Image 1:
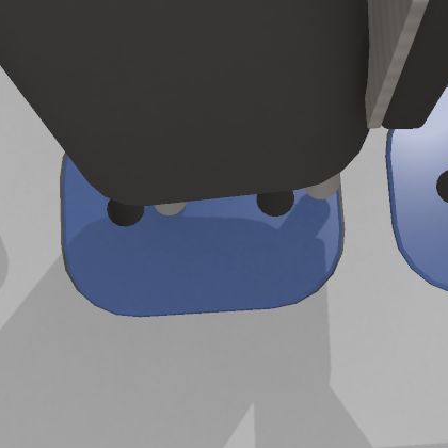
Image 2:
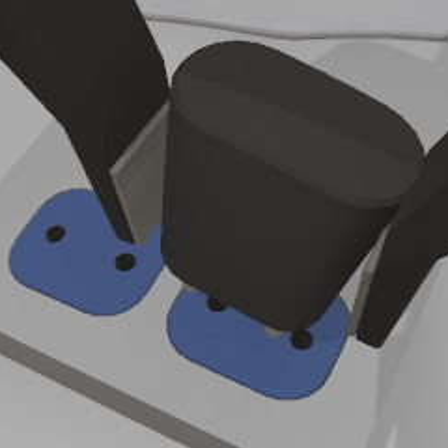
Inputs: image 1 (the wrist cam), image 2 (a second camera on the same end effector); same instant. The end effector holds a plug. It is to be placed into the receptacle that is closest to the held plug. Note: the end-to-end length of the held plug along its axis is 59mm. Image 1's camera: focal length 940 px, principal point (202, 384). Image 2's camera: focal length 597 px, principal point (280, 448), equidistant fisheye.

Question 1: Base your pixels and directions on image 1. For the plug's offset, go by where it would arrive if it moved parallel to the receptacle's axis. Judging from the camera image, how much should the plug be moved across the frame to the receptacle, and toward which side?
5.7 mm toward the left
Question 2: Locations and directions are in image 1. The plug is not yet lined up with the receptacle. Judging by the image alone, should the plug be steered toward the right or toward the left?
Toward the left
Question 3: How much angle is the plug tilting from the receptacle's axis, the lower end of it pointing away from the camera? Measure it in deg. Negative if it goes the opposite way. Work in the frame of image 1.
-2
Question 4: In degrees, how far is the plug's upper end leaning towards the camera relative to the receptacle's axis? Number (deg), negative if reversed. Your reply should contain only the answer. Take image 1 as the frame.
-2
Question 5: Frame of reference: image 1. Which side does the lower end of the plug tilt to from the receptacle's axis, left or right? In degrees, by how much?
Right, 8°
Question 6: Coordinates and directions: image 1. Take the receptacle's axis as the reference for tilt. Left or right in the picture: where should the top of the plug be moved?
Right
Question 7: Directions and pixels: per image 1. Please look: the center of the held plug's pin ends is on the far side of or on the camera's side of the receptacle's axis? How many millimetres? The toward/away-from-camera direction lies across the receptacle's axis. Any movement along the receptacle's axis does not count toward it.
Far side, 0.2 mm
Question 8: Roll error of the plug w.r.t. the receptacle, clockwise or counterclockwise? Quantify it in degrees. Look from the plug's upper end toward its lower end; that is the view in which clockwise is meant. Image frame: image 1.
Clockwise, 1°
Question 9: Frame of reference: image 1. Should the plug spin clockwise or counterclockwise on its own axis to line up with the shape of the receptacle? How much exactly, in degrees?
Counterclockwise, 1°
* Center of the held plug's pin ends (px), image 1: (245, 192)
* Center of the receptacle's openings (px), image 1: (200, 203)
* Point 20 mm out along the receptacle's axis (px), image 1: (190, 131)
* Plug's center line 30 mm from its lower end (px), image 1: (197, 64)
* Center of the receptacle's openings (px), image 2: (259, 320)
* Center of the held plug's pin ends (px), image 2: (233, 306)
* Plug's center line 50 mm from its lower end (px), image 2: (285, 158)
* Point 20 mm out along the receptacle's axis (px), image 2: (265, 269)
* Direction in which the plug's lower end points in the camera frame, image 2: [-0.20, 0.16, 0.97]
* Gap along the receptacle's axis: 1.8 mm
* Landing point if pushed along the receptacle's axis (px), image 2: (233, 310)
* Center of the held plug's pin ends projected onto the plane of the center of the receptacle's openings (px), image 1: (245, 198)
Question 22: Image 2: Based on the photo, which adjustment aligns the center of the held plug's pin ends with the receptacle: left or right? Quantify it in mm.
Right, 5.4 mm
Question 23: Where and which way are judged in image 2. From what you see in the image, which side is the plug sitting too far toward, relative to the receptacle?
The left
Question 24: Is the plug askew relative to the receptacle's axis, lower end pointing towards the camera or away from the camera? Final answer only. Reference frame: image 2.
Away
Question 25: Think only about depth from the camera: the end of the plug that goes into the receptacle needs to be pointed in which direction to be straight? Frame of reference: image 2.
Toward the camera
